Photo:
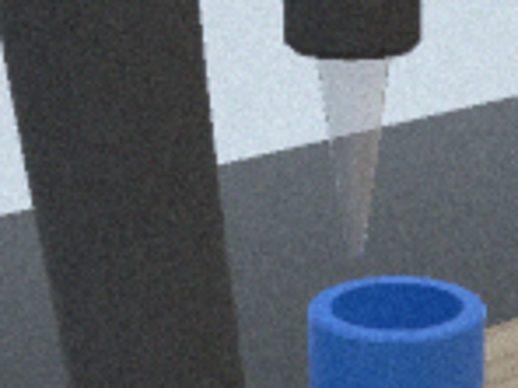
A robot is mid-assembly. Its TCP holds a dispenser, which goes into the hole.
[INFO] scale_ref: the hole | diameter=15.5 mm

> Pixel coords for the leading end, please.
(355, 255)
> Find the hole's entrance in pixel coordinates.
(396, 305)
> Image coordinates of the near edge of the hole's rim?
(397, 330)
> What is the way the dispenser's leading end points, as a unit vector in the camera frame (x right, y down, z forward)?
[0.00, 0.94, 0.34]
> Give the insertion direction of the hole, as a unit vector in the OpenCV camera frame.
[0.00, 0.94, 0.34]
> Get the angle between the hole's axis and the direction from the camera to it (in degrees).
69°
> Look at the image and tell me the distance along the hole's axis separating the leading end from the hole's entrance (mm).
6.5 mm
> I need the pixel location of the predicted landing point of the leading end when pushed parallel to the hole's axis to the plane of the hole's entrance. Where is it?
(355, 309)
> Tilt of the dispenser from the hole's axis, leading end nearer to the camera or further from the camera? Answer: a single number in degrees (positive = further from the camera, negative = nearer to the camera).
0
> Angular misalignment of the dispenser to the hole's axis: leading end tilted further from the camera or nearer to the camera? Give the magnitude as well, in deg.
0°
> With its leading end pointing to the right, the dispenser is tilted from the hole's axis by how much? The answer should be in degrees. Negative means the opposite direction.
0
